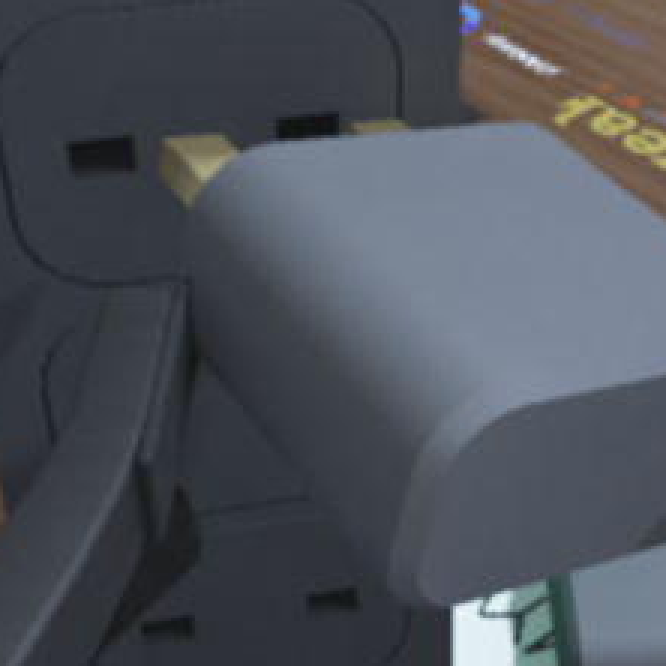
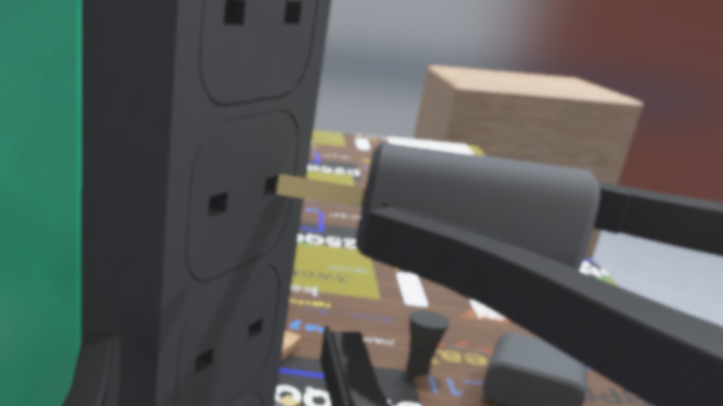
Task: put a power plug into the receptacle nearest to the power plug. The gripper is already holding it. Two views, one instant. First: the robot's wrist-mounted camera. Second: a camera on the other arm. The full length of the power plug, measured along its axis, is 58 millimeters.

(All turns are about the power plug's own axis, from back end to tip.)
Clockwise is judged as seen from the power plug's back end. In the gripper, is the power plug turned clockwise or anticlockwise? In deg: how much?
clockwise, 15°
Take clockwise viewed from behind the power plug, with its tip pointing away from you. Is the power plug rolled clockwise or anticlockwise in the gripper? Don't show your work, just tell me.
clockwise
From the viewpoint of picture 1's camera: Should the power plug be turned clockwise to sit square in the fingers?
no
